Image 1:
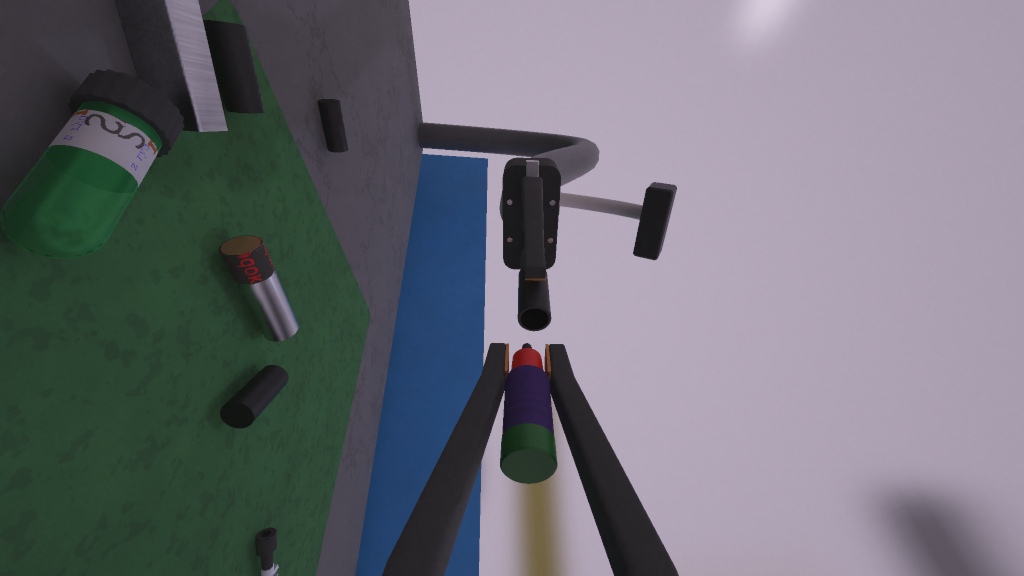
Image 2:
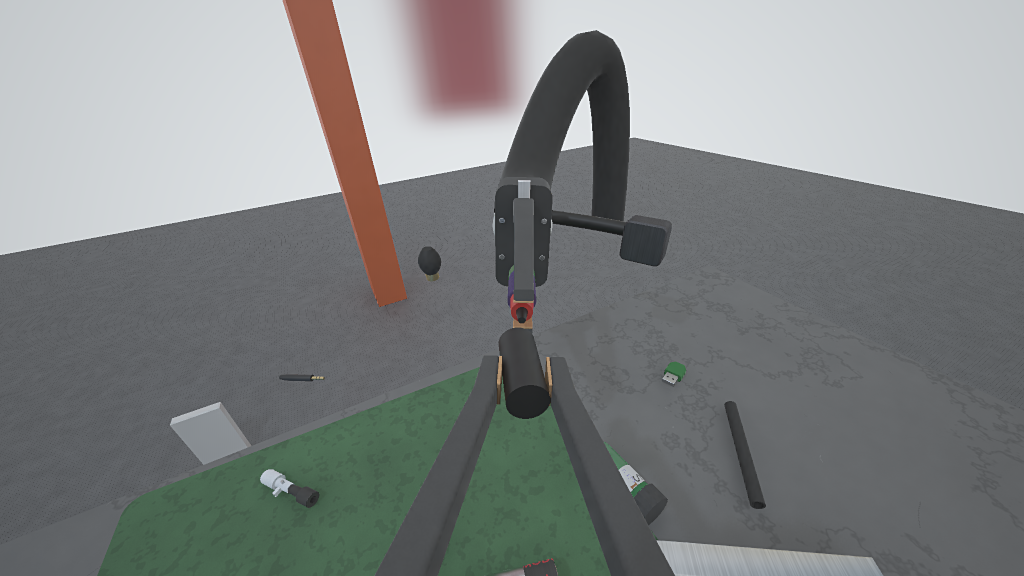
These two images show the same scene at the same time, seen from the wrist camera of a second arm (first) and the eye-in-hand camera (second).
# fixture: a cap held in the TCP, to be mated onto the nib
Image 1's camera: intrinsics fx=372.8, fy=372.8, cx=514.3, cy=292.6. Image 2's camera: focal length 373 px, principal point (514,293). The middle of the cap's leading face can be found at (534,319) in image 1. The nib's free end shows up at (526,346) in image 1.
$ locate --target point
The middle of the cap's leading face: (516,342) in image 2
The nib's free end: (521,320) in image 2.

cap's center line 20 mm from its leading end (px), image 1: (533,296)
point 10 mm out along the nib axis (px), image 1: (526,334)
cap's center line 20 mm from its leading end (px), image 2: (521,368)
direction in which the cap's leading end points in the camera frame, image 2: [-0.11, -0.46, 0.88]
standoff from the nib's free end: 27.6 mm
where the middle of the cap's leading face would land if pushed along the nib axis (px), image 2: (517,313)
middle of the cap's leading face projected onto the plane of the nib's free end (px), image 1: (536,351)
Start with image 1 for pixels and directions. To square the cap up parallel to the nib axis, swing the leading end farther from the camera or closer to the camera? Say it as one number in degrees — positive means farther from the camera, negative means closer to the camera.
-7
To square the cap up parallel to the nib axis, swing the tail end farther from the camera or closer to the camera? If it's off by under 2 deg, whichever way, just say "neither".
farther
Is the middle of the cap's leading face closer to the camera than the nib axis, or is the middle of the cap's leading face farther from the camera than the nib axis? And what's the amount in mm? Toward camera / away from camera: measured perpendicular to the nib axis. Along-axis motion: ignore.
3.1 mm farther
